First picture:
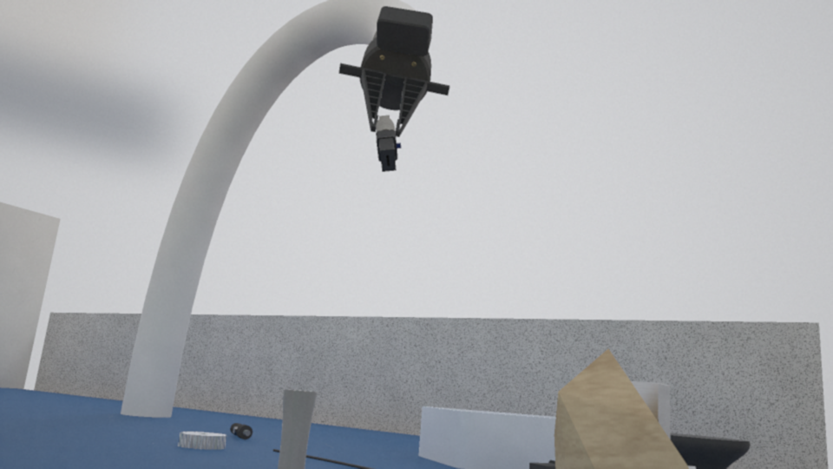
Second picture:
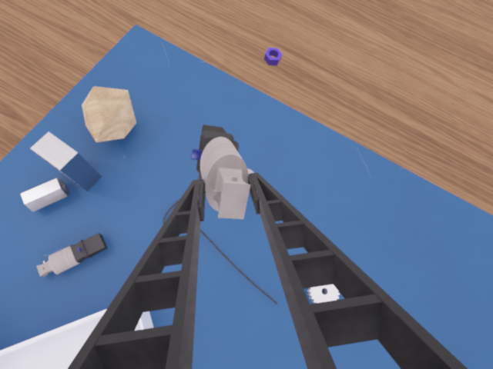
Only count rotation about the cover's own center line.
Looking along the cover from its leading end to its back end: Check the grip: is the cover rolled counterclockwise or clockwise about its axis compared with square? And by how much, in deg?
Counterclockwise, 16°
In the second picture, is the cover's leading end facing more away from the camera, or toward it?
Away
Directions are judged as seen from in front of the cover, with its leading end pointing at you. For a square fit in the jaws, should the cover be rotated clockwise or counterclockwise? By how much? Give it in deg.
Clockwise, 16°
